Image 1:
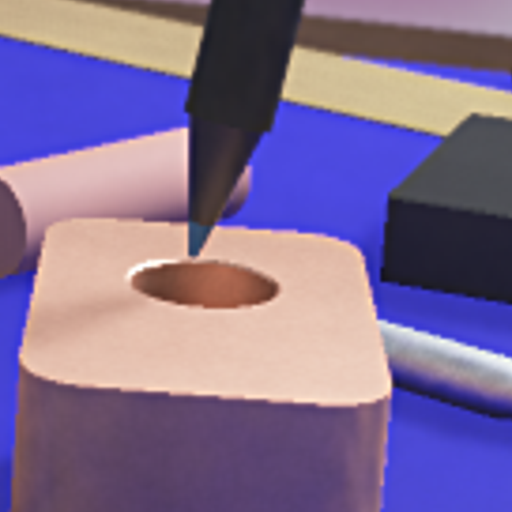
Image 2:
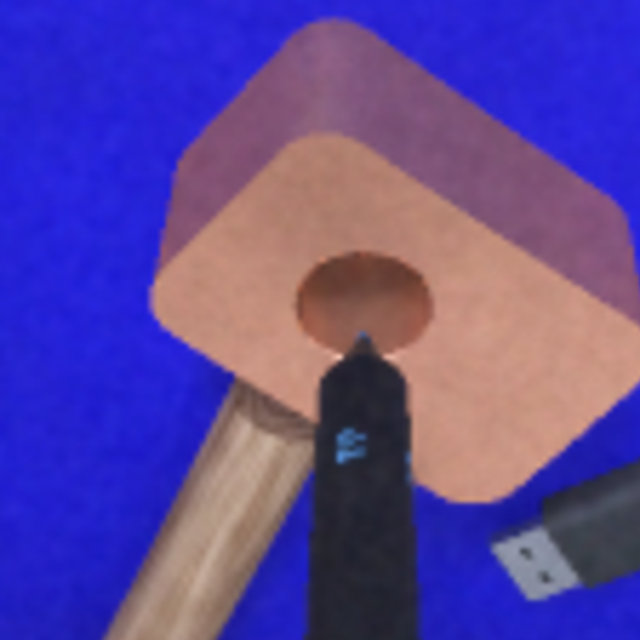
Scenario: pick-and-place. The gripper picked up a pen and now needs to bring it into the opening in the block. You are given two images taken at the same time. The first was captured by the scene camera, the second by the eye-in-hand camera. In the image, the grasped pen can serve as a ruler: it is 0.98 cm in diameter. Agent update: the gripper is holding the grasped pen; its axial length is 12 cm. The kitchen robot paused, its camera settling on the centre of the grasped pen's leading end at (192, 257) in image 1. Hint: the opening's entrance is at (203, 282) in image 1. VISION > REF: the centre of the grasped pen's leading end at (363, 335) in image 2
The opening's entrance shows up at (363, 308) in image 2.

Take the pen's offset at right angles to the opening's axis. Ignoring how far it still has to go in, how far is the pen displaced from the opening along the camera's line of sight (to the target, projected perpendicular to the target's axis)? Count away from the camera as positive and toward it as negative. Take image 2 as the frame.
+1.7 mm
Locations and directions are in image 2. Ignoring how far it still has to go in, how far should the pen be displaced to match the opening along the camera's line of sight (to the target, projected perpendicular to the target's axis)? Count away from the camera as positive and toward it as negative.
-1.7 mm
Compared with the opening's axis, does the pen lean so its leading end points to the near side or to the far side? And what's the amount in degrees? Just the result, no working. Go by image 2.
far side, 13 degrees
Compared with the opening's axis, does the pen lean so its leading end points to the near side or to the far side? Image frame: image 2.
far side
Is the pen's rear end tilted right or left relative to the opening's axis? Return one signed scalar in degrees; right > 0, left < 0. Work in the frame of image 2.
+1
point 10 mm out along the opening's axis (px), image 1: (209, 193)
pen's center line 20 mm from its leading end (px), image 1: (238, 76)
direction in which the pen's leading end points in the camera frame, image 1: [-0.24, 0.97, 0.05]
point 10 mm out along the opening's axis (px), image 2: (362, 360)
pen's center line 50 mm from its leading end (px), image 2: (362, 563)
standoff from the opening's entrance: 3.1 mm
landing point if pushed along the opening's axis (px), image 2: (363, 319)
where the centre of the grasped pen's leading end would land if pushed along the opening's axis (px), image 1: (190, 284)
